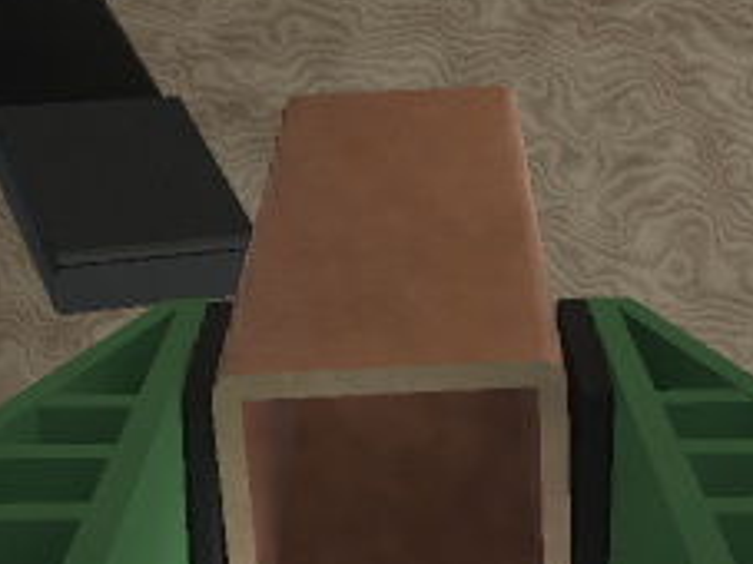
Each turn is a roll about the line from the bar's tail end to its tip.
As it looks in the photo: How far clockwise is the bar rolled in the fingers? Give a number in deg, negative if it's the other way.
-3
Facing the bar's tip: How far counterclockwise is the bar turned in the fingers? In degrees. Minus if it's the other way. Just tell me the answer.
-3
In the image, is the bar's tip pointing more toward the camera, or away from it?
Away
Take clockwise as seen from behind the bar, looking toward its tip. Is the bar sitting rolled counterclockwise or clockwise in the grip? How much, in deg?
Counterclockwise, 3 degrees
